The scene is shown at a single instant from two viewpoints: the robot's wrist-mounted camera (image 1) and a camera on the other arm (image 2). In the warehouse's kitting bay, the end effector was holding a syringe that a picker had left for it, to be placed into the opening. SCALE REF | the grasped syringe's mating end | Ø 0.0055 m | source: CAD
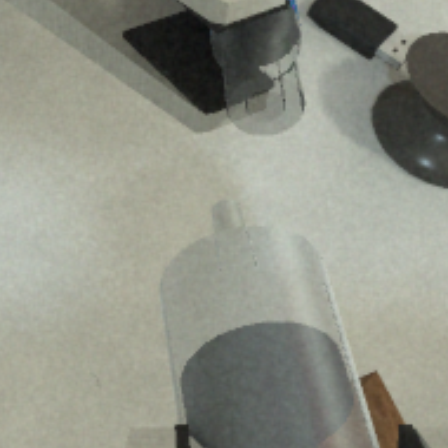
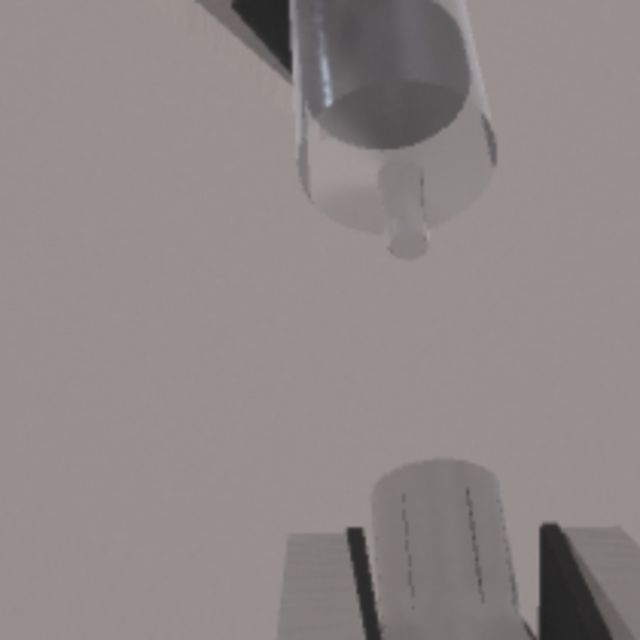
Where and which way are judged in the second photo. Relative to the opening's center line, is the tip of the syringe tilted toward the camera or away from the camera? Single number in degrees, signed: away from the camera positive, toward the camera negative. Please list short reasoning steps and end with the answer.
Tip at (408, 246)
30 mm back along its center line: (387, 86)
If it were straight, that would be at (388, 68)
The difference has a component of 16.9 px away from the camera
At about 5.92 px/mm, that's 16.9 / 5.92 = 2.9 mm
Its back end leans asin(2.9 / 30) = 6° that way, so its tip points toward the camera
Answer: -6

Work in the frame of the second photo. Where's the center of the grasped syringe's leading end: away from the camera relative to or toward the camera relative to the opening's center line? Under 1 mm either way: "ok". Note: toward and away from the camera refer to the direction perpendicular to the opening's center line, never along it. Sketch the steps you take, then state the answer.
The second photo: tip at (408, 246), opening at (435, 495)
The first photo: tip at (225, 209), opening at (265, 106)
Let g be the gap along the axis, d the offset away from the second photo's camera, and s the offset to the right in the second photo
s ≈ 0.2 mm
In the second photo it looks 27.0 mm out along the axis: 0.85 g - 0.52 d = 27.0
In the first photo it looks -8.1 mm across the axis (right is positive): 0.93 d - 0.37 s = -8.1
Solving: g = 26.5 mm, d = -8.6 mm
Answer: toward
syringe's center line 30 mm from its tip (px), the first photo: (261, 371)
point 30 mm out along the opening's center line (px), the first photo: (283, 233)
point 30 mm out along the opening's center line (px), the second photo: (409, 272)
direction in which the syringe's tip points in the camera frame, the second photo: [0.02, 0.64, -0.77]
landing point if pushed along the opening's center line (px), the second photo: (432, 448)
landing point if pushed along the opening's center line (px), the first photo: (216, 99)
